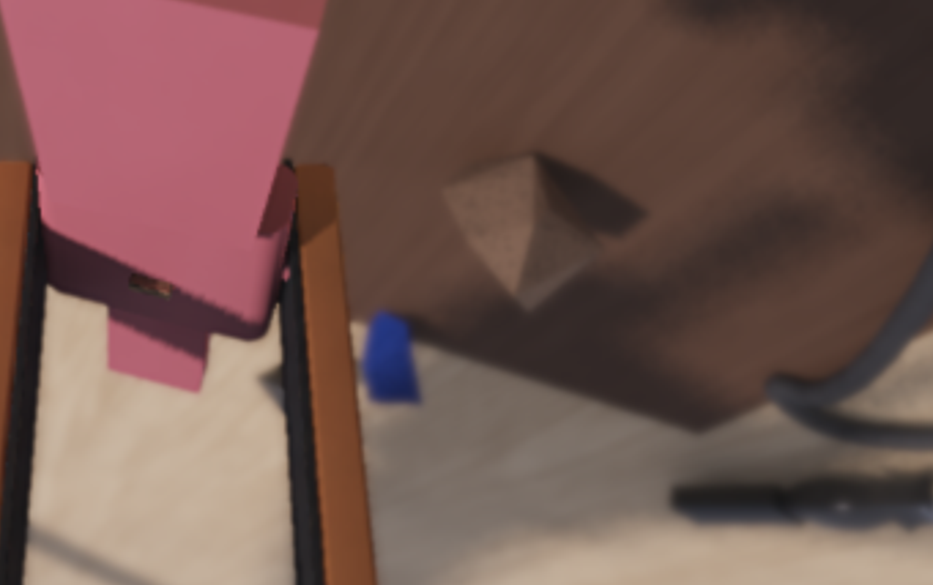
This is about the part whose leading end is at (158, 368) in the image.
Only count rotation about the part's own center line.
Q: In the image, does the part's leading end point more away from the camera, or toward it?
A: Away
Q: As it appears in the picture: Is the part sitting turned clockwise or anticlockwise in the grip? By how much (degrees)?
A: 15° clockwise
